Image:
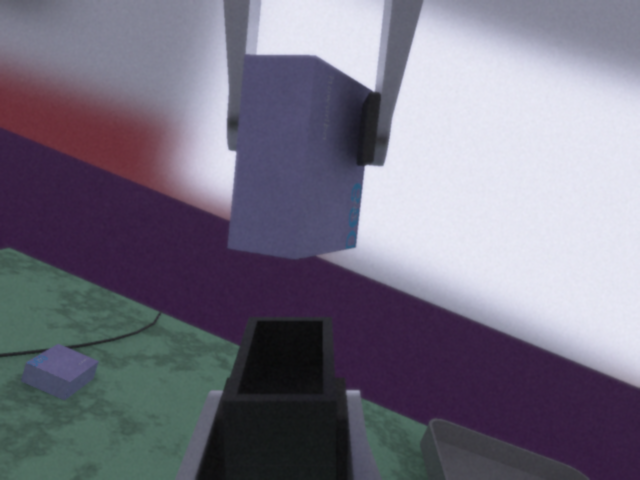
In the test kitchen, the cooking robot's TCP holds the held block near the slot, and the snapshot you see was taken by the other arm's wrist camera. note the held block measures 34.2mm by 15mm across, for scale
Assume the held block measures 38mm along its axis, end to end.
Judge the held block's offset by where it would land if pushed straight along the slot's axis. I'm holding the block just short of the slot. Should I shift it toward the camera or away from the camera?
I should shift it toward the camera.

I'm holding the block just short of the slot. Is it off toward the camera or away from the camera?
It's off away from the camera.

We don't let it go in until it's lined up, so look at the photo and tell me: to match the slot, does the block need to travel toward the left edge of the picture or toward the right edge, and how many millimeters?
Toward the left edge, 3.0 mm

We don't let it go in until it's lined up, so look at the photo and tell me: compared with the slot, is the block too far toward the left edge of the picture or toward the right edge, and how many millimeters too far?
Toward the right edge, 3.0 mm

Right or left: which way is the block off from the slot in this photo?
It's off to the right.

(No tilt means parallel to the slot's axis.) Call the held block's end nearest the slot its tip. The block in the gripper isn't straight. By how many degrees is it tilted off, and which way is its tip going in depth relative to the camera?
8°, tip toward the camera

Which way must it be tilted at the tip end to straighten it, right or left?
right
